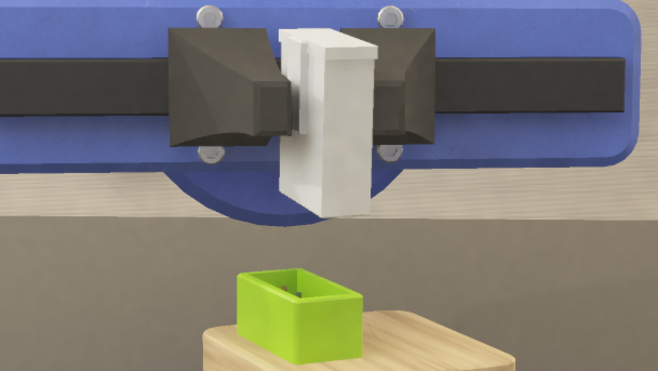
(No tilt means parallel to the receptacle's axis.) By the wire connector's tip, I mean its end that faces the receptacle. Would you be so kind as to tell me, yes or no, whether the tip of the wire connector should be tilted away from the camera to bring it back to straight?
No

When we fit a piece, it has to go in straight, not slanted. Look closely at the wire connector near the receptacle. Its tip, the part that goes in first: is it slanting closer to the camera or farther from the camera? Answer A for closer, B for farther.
B

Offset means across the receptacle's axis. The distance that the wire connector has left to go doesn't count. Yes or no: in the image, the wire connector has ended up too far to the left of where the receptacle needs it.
No

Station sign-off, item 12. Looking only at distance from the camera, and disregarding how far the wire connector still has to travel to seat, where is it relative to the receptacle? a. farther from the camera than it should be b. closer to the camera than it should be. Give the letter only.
a

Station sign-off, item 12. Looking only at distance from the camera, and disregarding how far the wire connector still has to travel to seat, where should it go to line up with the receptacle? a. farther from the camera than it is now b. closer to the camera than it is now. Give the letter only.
b
